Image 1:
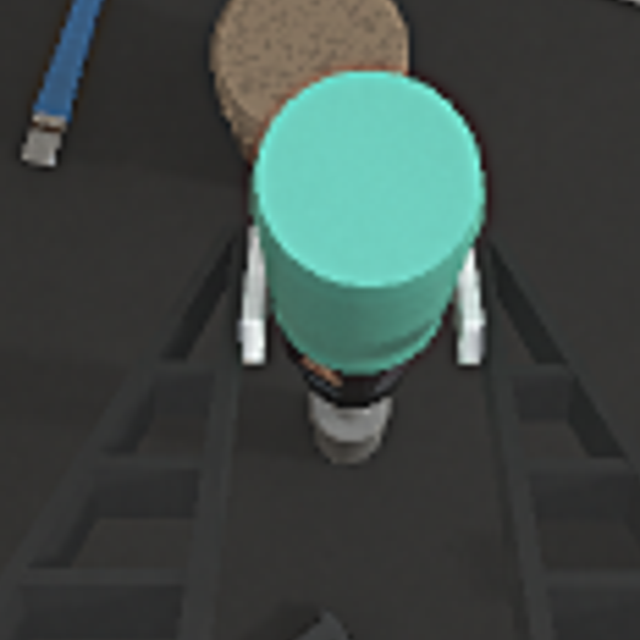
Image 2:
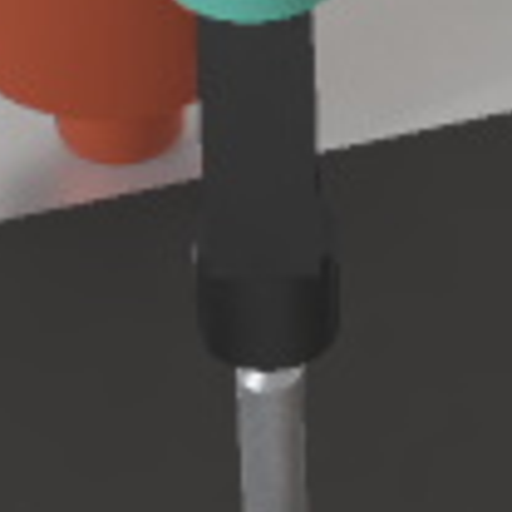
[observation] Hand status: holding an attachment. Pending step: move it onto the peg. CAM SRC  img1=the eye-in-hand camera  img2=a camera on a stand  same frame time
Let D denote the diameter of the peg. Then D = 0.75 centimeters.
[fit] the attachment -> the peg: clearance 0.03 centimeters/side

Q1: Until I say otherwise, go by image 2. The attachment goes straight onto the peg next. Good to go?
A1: Yes. It's lined up and straight, so slide it straight on.
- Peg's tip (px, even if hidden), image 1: (354, 360)
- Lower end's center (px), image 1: (353, 355)
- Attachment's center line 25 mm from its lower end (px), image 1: (355, 325)
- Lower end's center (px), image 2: (268, 324)
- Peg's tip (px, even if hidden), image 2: (268, 357)
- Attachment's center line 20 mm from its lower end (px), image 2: (262, 188)
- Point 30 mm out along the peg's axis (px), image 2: (259, 152)
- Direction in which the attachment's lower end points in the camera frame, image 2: [0.00, 0.72, 0.70]
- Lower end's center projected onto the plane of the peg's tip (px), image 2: (270, 356)
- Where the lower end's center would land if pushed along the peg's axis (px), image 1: (352, 360)
